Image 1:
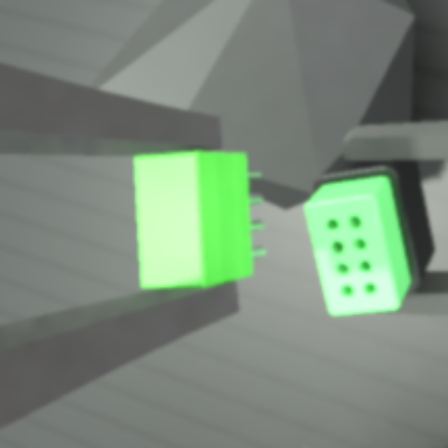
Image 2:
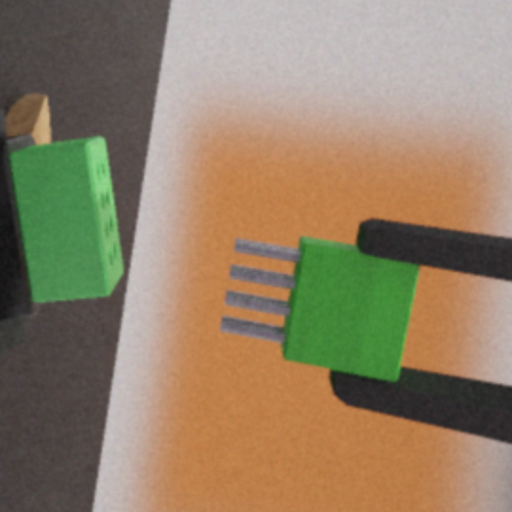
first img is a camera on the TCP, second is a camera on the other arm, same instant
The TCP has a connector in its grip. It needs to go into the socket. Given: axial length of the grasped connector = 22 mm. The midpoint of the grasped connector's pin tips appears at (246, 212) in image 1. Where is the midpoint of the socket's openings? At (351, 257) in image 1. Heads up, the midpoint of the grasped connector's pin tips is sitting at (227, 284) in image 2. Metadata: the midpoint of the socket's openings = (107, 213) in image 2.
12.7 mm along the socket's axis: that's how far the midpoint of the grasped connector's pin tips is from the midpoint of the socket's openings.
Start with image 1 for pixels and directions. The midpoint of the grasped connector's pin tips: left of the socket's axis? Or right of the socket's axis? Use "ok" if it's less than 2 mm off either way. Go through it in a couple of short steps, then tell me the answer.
Leading end at (246, 212), socket at (351, 257)
Gap along the axis ≈ 12.7 mm
Pushed straight in, it lands at (277, 185)
Its miss has a component of 75.5 px left
Scale that way ≈ 6.55 px/mm
Offset = 75.5 / 6.55 = 11.5 mm
Answer: Left
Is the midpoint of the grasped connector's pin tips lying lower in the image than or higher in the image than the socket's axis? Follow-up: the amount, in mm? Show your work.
Leading end at (246, 212), socket at (351, 257)
Gap along the axis ≈ 12.7 mm
Pushed straight in, it lands at (277, 185)
Its miss has a component of 63.4 px up in the image
Scale that way ≈ 6.39 px/mm
Offset = 63.4 / 6.39 = 9.9 mm
Answer: 9.9 mm higher
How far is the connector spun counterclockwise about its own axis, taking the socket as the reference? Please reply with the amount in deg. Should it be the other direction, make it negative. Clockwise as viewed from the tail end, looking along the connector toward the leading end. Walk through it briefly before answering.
Across its leading end, its midline runs from (244, 169) to (249, 255)
Matched to the socket, that would run from (241, 170) to (252, 255)
So it's rolled about 5° clockwise
Answer: -5
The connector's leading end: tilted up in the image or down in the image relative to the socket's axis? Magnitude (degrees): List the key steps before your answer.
Leading end at (246, 212)
20 mm back along its center line: (177, 219)
If it were straight, that would be at (185, 268)
The difference has a component of 44.8 px up in the image
At about 8.15 px/mm, that's 44.8 / 8.15 = 5.5 mm
Its tail end leans asin(5.5 / 20) = 16° that way, so its leading end points down in the image
Answer: 16° down
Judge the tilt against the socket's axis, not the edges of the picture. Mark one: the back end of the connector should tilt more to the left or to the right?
right
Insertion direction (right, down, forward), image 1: [0.33, -0.32, 0.89]
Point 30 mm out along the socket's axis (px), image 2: (365, 183)
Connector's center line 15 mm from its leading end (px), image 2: (345, 305)
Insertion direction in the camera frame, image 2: [-0.98, 0.11, 0.19]
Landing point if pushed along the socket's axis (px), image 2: (131, 293)
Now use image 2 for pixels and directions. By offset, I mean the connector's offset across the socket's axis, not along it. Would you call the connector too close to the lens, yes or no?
No
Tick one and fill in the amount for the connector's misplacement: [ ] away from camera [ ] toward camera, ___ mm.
Away from camera, 11.1 mm
